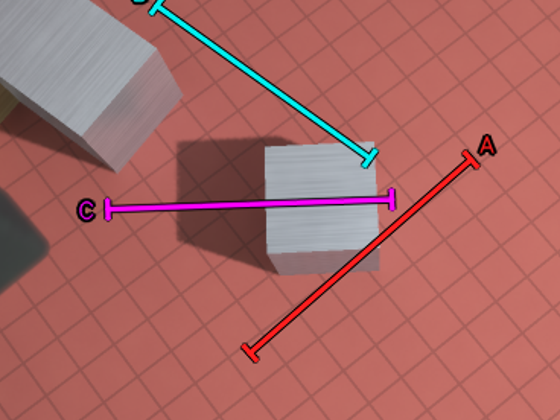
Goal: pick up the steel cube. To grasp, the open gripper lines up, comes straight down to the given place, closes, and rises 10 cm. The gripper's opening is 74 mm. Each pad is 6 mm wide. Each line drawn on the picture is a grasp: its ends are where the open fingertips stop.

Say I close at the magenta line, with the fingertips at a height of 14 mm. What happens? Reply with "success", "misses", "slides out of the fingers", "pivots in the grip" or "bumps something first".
success
